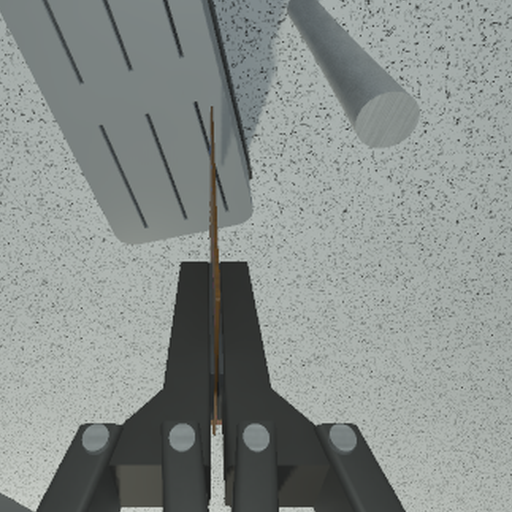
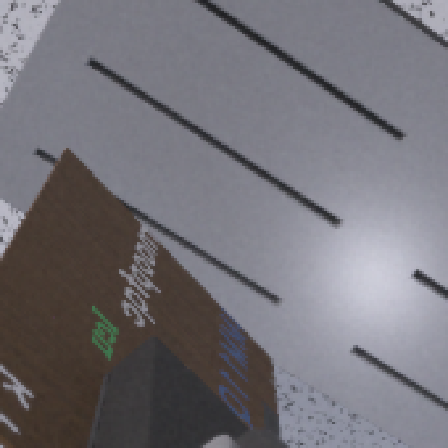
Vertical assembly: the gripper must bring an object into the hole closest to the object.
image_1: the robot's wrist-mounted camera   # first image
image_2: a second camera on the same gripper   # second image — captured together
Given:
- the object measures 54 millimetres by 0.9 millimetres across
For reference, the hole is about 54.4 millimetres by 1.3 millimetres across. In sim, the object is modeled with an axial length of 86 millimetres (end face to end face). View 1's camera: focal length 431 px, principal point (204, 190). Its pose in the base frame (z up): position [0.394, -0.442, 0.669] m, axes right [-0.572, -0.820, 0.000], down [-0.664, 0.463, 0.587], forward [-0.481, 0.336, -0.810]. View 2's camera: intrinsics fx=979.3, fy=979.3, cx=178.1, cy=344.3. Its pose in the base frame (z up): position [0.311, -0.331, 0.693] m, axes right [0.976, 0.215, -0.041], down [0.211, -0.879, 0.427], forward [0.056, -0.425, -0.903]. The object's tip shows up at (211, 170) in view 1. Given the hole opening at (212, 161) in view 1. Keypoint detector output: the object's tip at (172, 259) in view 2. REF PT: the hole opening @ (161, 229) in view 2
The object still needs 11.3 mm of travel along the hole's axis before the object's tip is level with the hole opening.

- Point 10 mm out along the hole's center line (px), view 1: (213, 174)
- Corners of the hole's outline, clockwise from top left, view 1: (194, 105), (197, 104), (228, 209), (225, 209)
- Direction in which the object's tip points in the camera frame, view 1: [0.00, -0.59, 0.81]
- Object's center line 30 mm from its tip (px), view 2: (163, 328)
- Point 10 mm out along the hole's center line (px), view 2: (158, 247)
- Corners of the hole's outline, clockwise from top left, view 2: (42, 152), (277, 298), (273, 303), (39, 157)
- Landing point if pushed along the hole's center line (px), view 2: (175, 238)
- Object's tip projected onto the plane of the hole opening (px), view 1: (210, 155)
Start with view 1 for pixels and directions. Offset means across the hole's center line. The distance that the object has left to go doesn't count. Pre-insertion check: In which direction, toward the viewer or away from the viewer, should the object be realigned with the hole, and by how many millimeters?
Away from the viewer, 3.0 mm
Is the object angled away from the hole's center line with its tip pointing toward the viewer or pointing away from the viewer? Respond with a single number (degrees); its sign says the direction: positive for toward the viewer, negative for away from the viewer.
0
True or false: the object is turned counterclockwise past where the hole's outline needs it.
False
